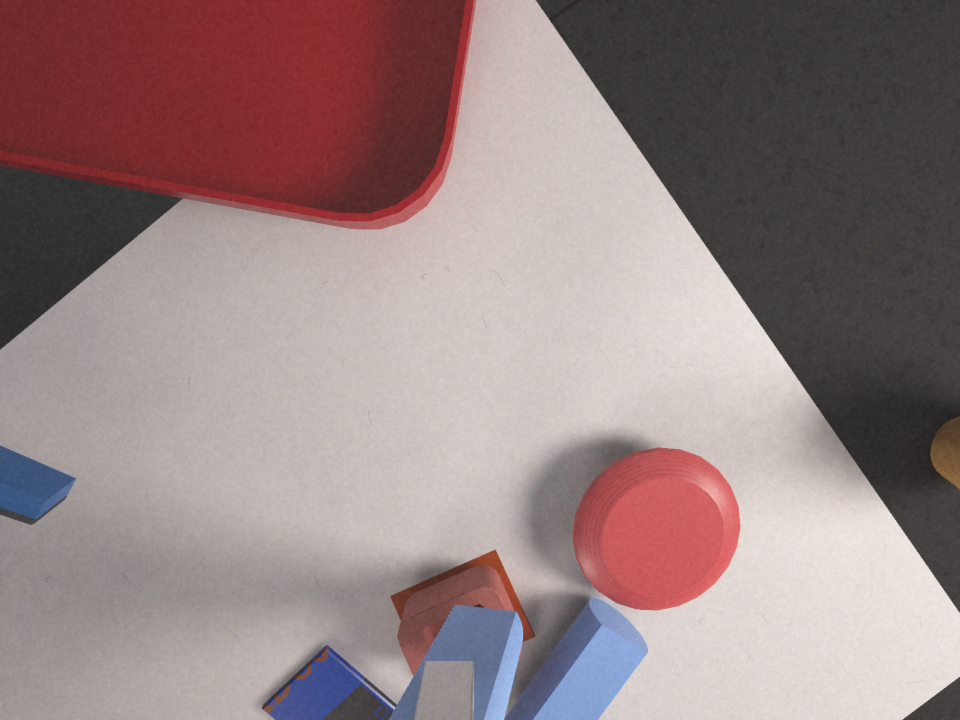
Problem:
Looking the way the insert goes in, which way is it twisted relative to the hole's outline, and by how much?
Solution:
Clockwise, 24°
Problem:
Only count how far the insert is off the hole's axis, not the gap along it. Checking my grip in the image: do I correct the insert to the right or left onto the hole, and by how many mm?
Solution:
Left, 8.9 mm
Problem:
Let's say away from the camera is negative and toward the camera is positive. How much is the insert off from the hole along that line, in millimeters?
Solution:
+6.9 mm
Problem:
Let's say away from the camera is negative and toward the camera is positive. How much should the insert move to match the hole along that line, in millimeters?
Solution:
-6.9 mm
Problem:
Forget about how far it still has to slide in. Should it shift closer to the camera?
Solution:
No
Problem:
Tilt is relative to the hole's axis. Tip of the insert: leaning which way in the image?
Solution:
Right
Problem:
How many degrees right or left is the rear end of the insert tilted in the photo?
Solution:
13° left.
